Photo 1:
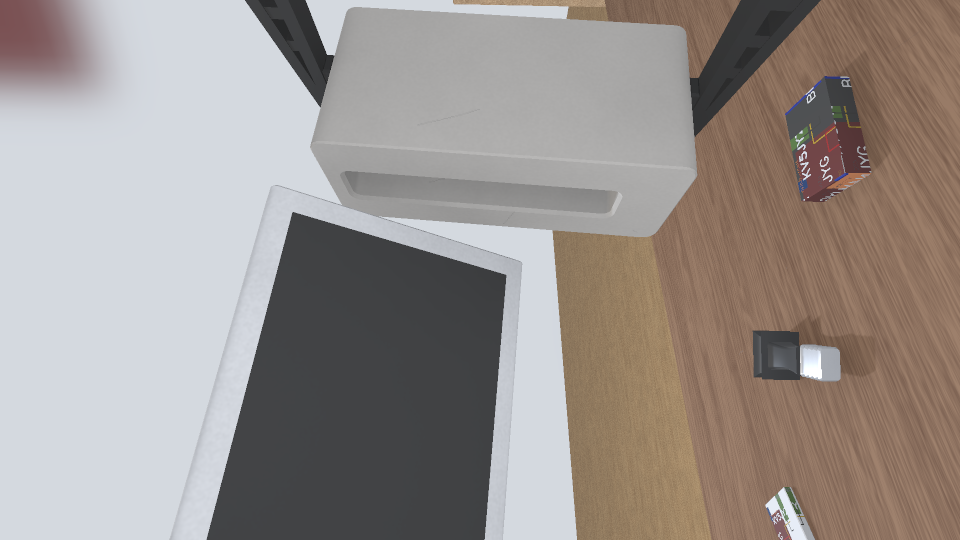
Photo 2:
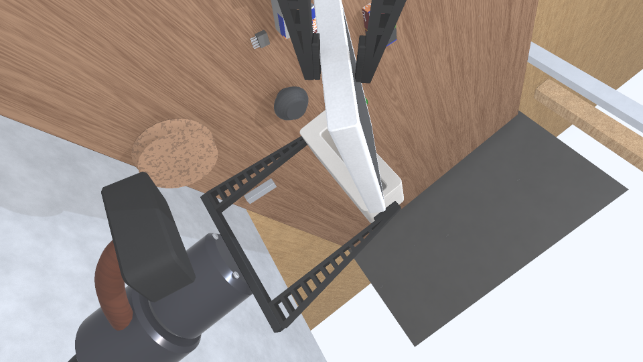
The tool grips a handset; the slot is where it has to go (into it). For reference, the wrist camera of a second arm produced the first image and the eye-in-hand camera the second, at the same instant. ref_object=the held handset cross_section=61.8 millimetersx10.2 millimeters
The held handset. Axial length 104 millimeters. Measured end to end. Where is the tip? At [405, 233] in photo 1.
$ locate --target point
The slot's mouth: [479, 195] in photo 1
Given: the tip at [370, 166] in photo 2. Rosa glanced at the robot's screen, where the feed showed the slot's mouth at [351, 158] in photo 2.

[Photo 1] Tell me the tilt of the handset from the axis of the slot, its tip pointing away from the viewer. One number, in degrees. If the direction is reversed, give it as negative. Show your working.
If it were straight, the handset would be seen about 65° from end-on
It's seen about 66° from end-on
Its back end leans 66 - 65 = 1° away from the viewer, so its tip points toward the viewer
So: -1

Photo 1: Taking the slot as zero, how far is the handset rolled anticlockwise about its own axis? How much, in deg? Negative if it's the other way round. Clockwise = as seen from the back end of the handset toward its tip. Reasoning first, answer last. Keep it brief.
Across its tip, its midline runs from [271, 192] to [512, 266]
Matched to the slot, that would run from [280, 223] to [533, 244]
So it's rolled about 30° clockwise
So: -30

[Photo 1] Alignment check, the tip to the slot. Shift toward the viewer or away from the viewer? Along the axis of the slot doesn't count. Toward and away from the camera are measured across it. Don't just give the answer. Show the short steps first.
Photo 1: tip at [405, 233], slot at [479, 195]
Photo 2: tip at [370, 166], slot at [351, 158]
Let g be the gap along the axis, d the offset away from photo 1's camera, and s the offset to the right in photo 1
s ≈ -16.0 mm
In photo 1 it looks 11.0 mm out along the axis: 0.86 g + 0.5 d + 0.04 s = 11.0
In photo 2 it looks 8.8 mm across the axis (right is positive): 0.99 d - 0.1 s = 8.8
Solving: g = 9.3 mm, d = 7.3 mm
So: Toward

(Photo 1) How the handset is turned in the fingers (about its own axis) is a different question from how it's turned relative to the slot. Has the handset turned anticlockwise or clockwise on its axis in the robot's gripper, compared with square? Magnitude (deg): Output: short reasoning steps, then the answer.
Across its tip, its midline runs from [271, 192] to [512, 266]
Square in the fingers, that would run from [277, 183] to [500, 271]
So it's rolled about 10° anticlockwise
So: Anticlockwise, 10 degrees

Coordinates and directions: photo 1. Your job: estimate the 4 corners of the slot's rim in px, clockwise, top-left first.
[341, 172], [620, 193], [608, 217], [354, 197]

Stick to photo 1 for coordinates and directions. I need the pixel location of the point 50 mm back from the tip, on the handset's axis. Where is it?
[368, 457]

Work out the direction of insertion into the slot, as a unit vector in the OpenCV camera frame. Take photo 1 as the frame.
[0.10, -0.92, 0.37]

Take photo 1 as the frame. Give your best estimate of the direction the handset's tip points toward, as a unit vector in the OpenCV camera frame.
[0.10, -0.93, 0.36]

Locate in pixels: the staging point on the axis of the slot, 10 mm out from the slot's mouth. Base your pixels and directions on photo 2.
[348, 152]

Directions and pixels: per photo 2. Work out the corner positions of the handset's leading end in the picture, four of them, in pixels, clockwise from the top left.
[357, 126], [370, 123], [385, 210], [369, 213]

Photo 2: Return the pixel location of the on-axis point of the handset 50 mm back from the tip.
[357, 127]

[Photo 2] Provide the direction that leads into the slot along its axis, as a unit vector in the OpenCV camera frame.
[0.27, 0.33, 0.90]

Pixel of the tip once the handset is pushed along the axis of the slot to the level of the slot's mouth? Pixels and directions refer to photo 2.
[372, 171]

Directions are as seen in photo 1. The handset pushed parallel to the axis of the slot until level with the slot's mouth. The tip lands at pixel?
[411, 200]

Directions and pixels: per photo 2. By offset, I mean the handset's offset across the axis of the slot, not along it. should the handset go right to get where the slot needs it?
no

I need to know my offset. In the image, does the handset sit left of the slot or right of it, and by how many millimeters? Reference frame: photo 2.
Right of it, 9.5 mm

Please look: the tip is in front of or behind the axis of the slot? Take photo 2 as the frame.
In front

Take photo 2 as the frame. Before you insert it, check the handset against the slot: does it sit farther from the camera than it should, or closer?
Closer
